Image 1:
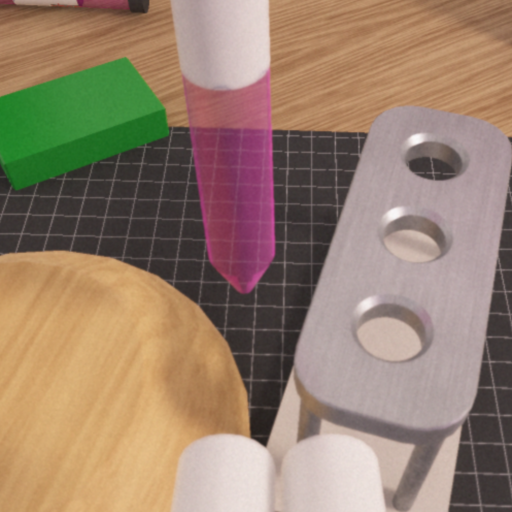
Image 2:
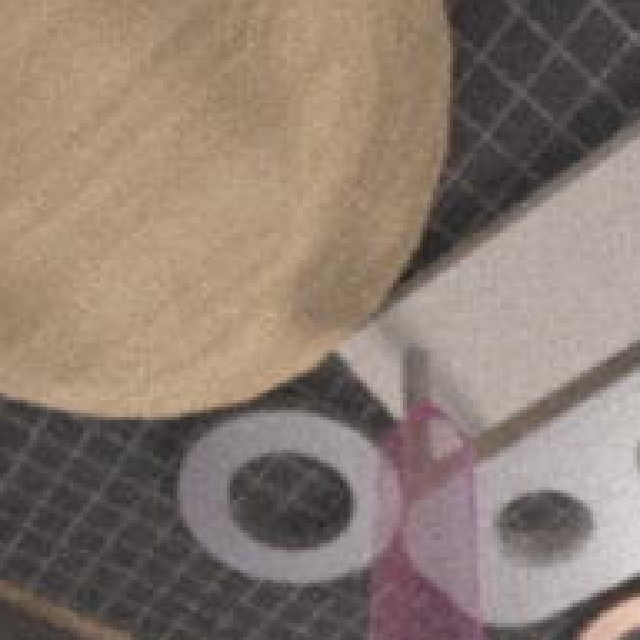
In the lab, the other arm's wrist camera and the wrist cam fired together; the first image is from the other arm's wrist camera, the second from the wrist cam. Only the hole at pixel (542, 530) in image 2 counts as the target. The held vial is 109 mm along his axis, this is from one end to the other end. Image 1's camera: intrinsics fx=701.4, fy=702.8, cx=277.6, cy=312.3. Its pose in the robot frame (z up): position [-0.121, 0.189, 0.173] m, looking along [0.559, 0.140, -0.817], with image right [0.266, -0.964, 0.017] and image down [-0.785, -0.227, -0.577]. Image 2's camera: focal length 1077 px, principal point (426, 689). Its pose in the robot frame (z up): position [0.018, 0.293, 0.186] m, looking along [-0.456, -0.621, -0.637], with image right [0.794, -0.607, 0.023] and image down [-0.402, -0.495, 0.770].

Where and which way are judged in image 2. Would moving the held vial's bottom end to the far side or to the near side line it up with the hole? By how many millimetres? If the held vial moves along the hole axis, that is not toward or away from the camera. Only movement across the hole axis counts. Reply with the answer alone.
Far side, 27 mm
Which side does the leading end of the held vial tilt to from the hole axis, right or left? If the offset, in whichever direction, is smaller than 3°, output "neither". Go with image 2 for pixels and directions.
neither
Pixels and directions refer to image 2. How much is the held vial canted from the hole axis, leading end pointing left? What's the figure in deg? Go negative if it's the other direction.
-1
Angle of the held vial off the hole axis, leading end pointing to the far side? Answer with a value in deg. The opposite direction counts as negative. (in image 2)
1
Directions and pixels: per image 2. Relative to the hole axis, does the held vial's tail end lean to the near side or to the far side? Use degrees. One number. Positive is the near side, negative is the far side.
1
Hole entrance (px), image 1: (392, 327)
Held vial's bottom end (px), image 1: (244, 287)
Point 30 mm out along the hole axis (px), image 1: (418, 228)
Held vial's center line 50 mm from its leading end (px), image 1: (227, 85)
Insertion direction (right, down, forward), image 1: [-0.02, 0.58, 0.82]
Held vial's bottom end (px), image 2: (426, 407)
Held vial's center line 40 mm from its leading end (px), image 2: (426, 603)
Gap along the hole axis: 2 mm
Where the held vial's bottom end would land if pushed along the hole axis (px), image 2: (425, 401)
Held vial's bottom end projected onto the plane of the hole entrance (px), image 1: (244, 291)
